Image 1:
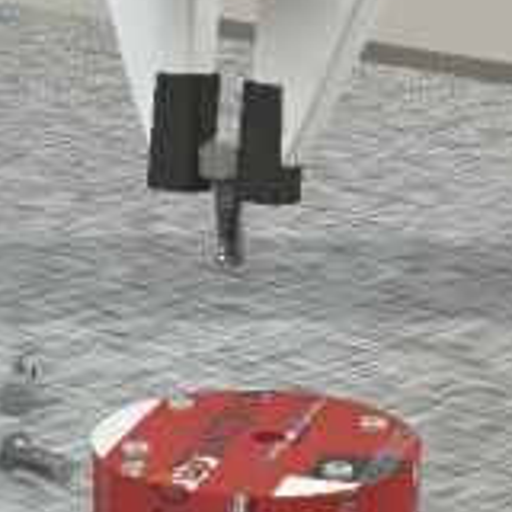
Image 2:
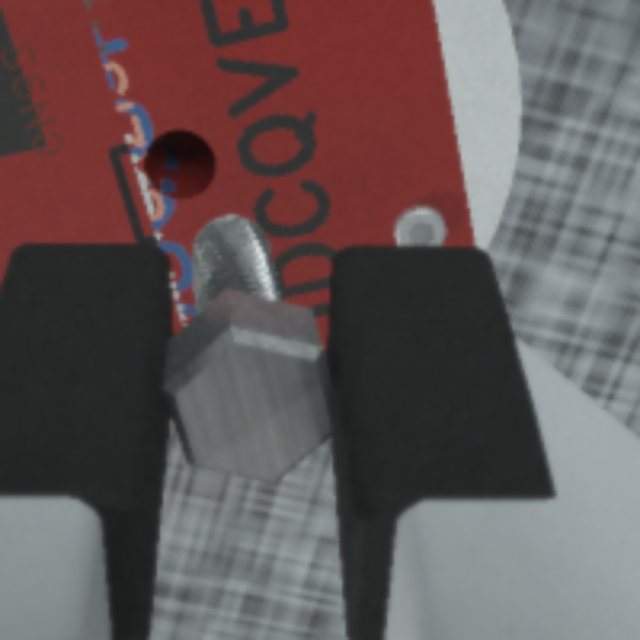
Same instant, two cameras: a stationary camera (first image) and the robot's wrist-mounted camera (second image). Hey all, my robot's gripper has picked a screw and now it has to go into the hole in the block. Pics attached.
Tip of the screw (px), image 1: (232, 265)
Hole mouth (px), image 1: (268, 437)
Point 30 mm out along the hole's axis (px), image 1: (271, 295)
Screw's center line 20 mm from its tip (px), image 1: (226, 166)
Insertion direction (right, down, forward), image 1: [0.02, 0.95, 0.30]
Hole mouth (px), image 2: (180, 165)
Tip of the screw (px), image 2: (231, 251)
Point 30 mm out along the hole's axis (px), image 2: (160, 283)
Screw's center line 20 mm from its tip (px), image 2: (249, 376)
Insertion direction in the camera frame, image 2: [-0.01, -0.47, 0.88]
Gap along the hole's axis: 36.7 mm
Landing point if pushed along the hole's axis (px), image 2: (237, 111)
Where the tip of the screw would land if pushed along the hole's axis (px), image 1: (229, 439)
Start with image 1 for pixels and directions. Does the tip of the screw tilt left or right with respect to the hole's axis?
Right
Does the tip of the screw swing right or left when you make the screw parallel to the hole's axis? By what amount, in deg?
Left, 4°
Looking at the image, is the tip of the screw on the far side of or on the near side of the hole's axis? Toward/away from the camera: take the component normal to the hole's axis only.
Near side
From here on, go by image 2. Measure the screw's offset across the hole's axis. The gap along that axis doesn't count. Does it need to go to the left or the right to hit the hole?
left
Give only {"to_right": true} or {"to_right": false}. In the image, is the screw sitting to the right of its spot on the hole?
{"to_right": true}
